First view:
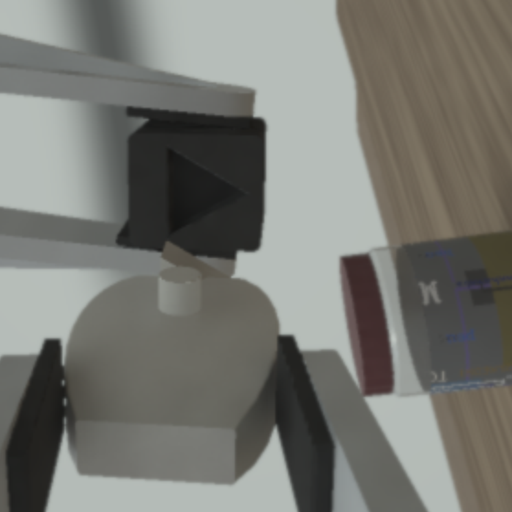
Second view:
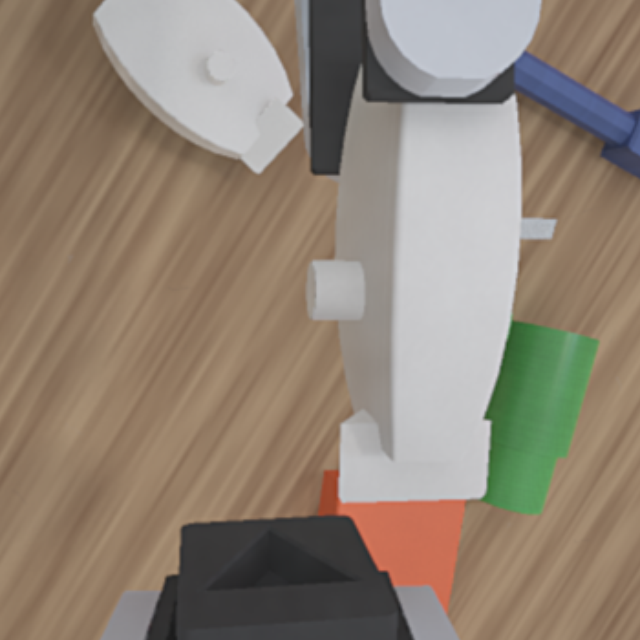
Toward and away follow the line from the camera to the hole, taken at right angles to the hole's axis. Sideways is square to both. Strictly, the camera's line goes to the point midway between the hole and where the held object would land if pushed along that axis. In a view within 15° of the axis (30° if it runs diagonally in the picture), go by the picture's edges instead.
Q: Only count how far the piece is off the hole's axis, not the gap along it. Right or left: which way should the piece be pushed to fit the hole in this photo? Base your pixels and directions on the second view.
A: It should be pushed to the left.
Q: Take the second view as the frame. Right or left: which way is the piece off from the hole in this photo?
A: It's off to the right.
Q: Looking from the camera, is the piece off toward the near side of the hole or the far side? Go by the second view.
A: Far side
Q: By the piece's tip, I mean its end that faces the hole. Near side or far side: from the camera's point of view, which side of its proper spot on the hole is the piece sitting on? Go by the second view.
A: Far side
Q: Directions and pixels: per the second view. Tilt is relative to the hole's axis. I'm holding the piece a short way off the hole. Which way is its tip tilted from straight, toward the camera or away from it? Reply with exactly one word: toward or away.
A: toward
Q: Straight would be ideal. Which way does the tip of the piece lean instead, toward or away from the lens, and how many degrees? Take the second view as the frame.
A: Toward the lens, 2°
